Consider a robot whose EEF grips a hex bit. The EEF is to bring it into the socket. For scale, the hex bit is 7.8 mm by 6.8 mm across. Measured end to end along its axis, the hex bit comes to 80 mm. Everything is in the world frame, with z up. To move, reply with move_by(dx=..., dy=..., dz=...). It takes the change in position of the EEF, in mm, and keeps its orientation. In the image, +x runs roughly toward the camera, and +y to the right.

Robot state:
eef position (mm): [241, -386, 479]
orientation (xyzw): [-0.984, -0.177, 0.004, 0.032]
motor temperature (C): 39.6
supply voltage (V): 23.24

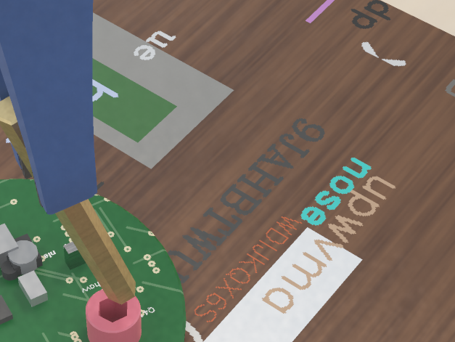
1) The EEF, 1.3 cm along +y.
move_by(dx=0, dy=13, dz=0)

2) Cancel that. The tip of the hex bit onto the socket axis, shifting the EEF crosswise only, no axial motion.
move_by(dx=1, dy=-3, dz=0)
